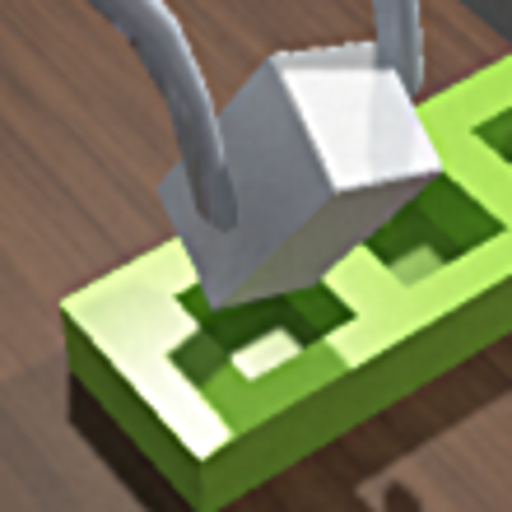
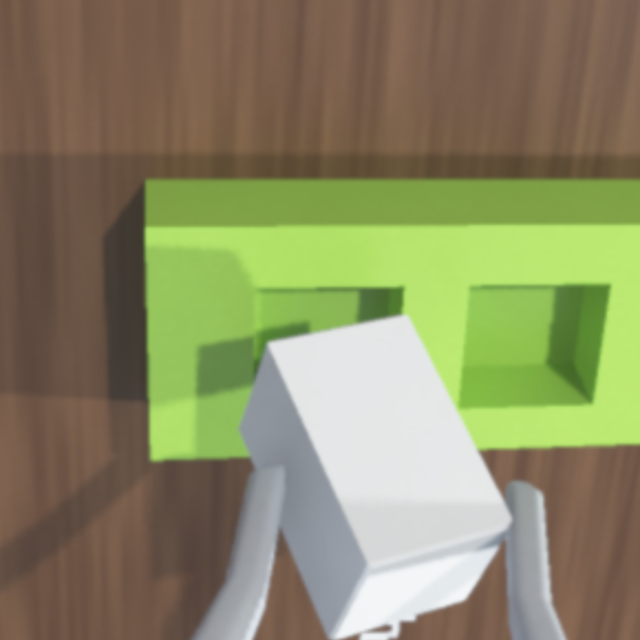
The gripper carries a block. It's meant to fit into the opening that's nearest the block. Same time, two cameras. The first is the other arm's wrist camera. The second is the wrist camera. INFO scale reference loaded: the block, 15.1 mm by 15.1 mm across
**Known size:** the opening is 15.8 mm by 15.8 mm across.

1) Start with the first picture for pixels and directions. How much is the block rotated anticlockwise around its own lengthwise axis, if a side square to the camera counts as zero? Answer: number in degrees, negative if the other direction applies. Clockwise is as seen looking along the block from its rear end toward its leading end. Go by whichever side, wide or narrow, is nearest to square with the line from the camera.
-25
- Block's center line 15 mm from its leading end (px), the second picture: (378, 494)

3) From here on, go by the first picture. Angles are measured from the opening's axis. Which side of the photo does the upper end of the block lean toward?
The right.

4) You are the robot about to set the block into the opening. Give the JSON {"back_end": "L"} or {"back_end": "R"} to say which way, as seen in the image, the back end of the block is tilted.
{"back_end": "R"}
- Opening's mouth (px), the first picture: (265, 306)

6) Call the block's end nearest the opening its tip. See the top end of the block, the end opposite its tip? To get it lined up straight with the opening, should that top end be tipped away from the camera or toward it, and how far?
Away from the camera, 10 degrees.
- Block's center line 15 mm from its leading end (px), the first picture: (305, 167)
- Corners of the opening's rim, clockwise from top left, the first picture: (171, 296), (278, 236), (360, 316), (251, 380)
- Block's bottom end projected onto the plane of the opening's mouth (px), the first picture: (235, 295)
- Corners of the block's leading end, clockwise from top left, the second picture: (266, 340), (405, 312), (368, 396), (237, 426)

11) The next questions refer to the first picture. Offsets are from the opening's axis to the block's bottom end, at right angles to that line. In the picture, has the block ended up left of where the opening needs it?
Yes
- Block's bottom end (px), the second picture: (320, 370)
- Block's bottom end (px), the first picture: (234, 239)

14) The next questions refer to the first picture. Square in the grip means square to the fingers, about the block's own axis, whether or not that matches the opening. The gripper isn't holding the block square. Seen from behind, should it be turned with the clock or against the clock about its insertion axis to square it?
It should be turned against the clock.
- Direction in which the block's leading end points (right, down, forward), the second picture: [-0.41, -0.79, 0.46]

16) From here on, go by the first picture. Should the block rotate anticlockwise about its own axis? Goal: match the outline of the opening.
Yes

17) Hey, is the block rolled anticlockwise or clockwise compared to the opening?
Clockwise
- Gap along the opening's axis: 0.92 cm
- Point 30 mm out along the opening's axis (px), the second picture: (361, 521)

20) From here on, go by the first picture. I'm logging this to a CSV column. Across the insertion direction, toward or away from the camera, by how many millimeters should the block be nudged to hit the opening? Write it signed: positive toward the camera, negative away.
1.6

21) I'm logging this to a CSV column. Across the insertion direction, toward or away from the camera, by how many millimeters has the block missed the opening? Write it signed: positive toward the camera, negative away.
-1.6
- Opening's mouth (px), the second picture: (327, 351)
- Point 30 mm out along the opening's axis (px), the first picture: (268, 102)
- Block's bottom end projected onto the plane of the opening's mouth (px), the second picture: (311, 324)
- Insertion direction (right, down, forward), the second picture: [-0.17, -0.50, 0.85]

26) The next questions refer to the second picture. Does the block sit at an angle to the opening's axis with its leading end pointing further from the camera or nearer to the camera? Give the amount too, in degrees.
29° nearer

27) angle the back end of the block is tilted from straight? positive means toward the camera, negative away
-29°

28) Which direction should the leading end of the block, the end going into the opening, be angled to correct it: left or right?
right

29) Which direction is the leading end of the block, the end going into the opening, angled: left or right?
left
